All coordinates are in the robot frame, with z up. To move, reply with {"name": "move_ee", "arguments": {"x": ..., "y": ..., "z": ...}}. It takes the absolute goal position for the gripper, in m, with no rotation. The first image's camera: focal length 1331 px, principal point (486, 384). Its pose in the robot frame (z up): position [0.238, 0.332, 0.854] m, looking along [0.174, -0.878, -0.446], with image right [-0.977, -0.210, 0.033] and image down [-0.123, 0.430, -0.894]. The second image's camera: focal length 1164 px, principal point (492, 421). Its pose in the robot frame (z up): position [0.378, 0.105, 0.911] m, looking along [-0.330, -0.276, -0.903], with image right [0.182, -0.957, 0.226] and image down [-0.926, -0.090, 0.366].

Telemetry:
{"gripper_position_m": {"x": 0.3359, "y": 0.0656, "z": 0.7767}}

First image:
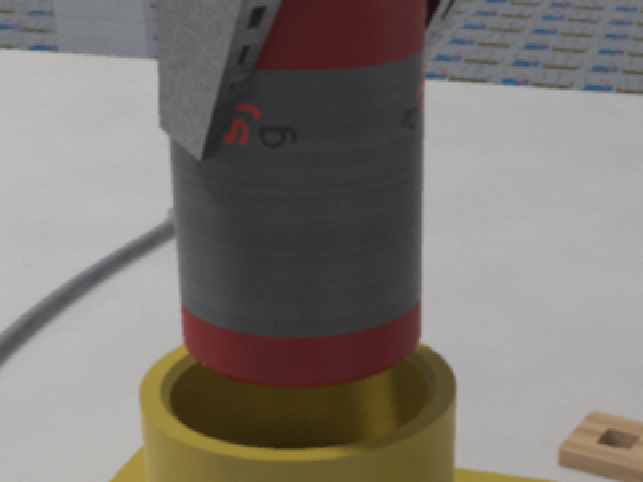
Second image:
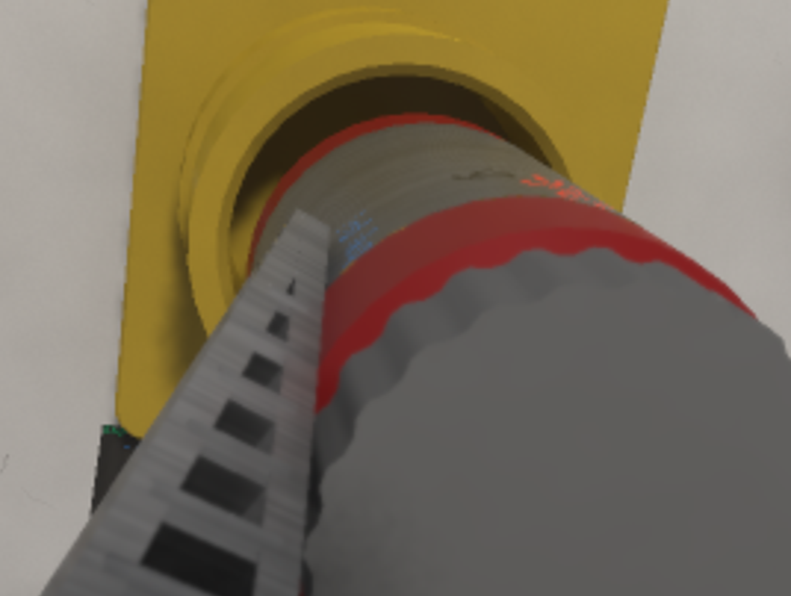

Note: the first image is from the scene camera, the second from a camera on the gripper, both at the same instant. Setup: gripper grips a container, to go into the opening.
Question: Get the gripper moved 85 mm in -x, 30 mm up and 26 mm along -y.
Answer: {"name": "move_ee", "arguments": {"x": 0.2509, "y": 0.0396, "z": 0.8067}}

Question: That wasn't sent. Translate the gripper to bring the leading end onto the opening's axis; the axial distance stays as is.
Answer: {"name": "move_ee", "arguments": {"x": 0.3373, "y": 0.0651, "z": 0.7767}}
